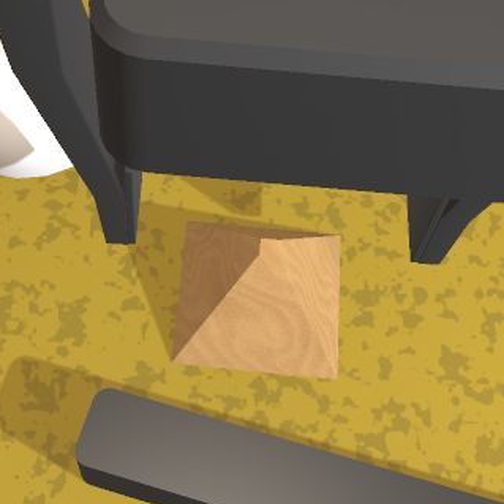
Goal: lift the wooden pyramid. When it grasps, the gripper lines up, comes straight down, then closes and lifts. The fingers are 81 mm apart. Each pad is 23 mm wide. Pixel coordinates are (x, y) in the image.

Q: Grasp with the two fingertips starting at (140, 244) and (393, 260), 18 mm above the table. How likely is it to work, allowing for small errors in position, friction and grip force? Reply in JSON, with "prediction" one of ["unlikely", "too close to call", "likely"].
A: {"prediction": "too close to call"}
